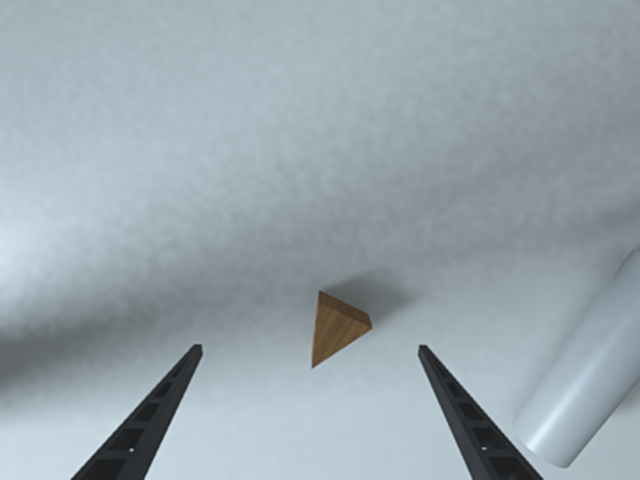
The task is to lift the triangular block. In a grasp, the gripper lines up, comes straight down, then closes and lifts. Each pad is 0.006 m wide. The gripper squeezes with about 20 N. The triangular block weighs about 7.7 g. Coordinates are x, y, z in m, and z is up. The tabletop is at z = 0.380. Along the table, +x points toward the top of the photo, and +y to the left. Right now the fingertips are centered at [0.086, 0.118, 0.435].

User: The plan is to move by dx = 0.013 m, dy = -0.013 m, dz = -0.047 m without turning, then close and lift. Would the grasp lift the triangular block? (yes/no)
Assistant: no

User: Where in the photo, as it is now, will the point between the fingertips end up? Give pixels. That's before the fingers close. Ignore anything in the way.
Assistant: [333, 279]

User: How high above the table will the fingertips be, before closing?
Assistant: 0.008 m

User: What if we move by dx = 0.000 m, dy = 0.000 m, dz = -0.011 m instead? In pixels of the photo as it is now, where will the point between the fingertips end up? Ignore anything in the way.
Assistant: [311, 336]
